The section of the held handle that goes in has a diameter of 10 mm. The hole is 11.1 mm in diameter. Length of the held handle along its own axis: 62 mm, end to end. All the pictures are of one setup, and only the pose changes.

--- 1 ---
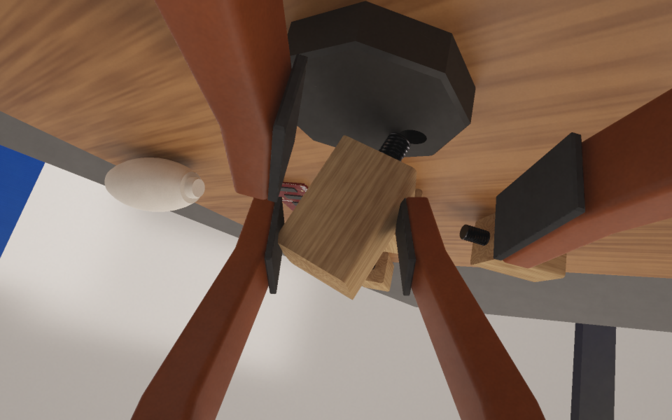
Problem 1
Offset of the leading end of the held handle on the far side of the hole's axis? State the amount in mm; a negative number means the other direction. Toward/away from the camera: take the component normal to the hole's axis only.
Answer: 1

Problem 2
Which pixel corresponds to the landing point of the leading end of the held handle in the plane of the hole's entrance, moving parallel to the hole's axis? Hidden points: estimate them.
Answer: [400, 136]

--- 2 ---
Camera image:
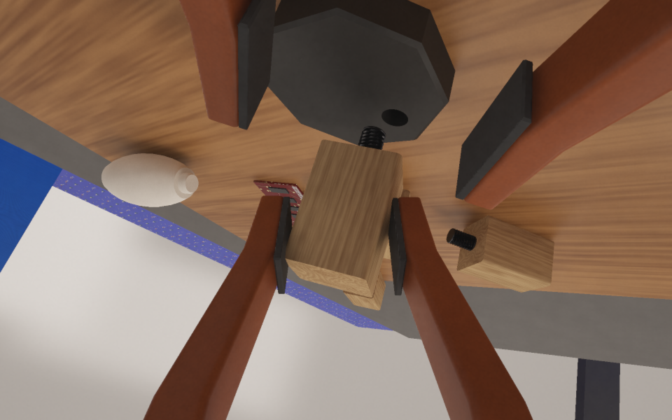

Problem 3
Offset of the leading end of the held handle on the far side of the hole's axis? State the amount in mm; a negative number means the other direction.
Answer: 0

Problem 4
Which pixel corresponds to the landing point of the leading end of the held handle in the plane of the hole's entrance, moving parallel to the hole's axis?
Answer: [379, 114]

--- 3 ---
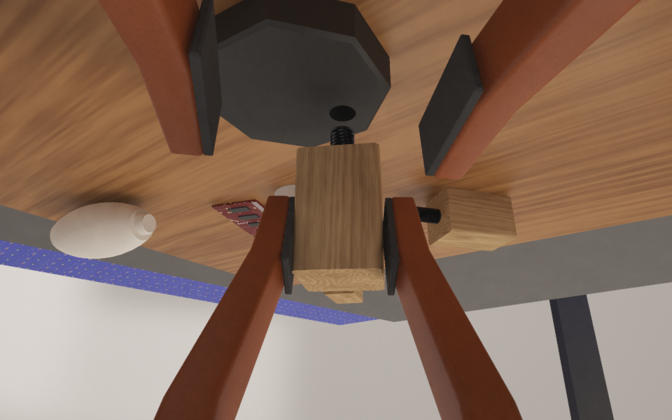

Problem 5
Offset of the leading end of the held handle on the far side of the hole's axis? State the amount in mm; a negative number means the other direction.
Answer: 0

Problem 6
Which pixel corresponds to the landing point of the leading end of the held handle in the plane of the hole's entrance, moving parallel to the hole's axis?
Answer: [342, 113]

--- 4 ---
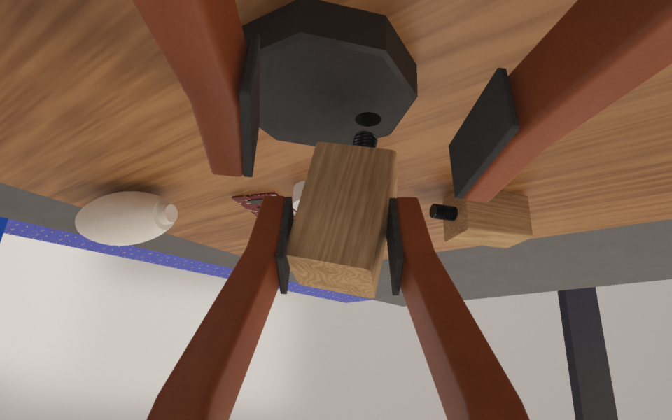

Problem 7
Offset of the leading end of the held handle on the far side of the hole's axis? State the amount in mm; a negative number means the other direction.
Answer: -1

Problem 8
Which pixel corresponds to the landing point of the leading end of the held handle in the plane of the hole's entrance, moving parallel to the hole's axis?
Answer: [366, 117]

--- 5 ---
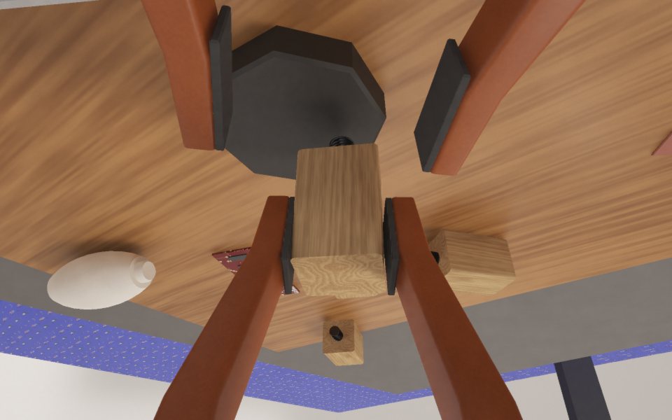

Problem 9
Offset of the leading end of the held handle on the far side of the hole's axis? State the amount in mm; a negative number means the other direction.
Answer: -7

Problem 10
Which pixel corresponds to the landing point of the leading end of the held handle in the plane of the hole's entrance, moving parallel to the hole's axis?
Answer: [342, 133]

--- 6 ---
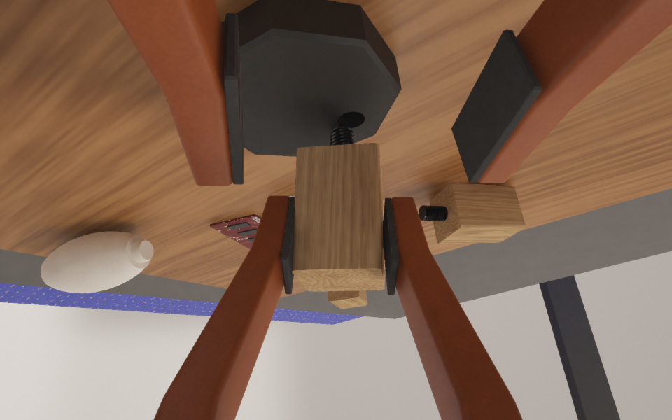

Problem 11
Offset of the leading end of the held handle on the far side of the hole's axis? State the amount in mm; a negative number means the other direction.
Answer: 5

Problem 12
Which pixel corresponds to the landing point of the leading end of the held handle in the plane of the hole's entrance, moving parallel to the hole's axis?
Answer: [342, 129]

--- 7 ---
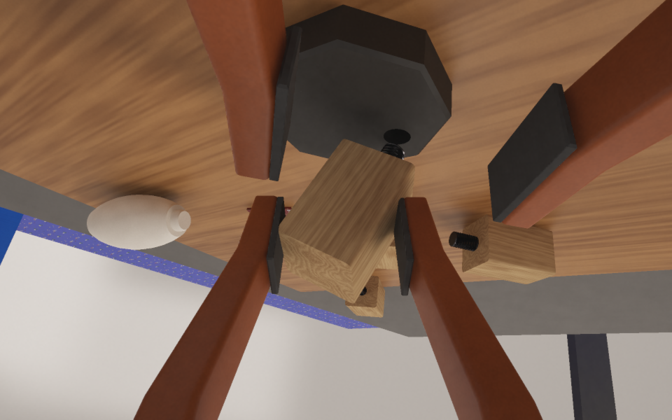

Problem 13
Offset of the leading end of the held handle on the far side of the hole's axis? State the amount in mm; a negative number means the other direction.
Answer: 5

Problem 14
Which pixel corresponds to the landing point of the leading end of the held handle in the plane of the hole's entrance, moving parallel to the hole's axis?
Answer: [395, 143]

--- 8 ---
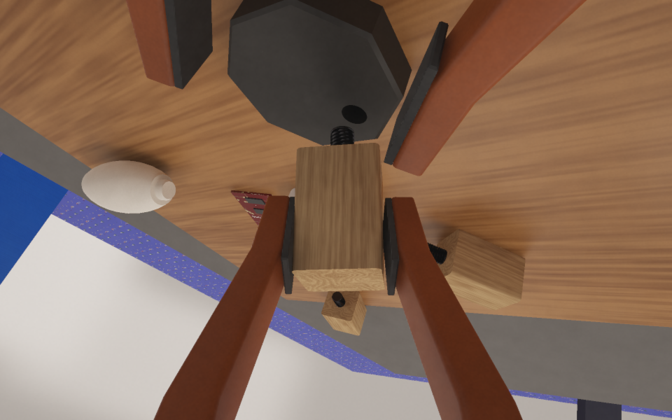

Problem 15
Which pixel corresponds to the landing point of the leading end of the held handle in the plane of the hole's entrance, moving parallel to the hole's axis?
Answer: [349, 113]
